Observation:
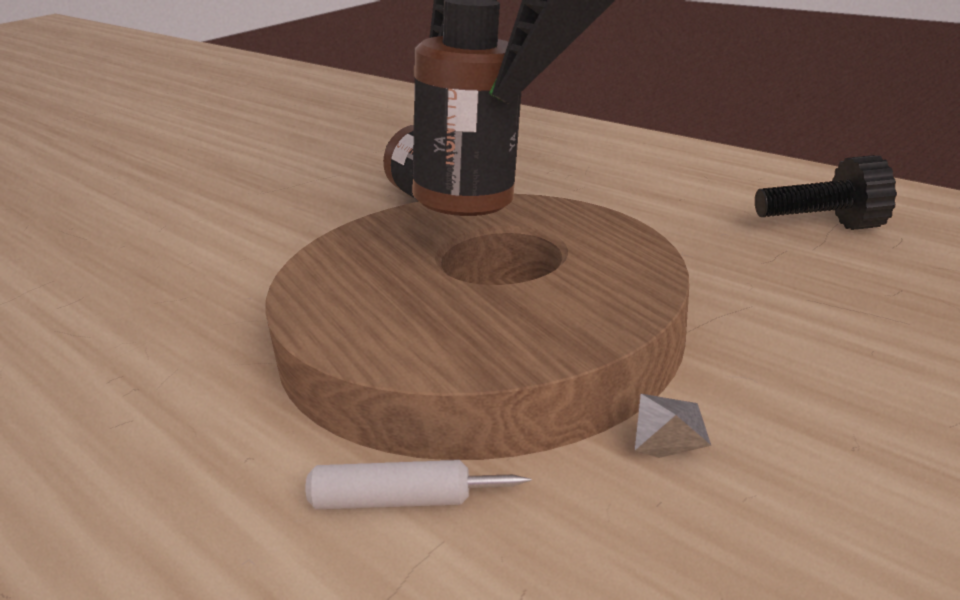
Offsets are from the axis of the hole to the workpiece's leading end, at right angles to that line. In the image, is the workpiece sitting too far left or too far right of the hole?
Left
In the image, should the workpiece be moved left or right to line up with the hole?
Right
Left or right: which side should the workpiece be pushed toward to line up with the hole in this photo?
right
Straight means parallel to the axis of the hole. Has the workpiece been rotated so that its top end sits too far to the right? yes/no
yes
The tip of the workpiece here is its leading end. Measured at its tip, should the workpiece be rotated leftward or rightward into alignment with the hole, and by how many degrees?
Rightward, 7°
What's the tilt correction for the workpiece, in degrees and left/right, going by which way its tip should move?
7° right
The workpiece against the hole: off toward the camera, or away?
toward the camera
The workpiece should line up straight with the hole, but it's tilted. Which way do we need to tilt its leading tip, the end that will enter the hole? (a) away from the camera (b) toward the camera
a
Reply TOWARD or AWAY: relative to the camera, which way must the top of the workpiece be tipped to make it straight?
TOWARD
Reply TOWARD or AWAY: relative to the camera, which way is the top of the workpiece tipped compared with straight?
AWAY
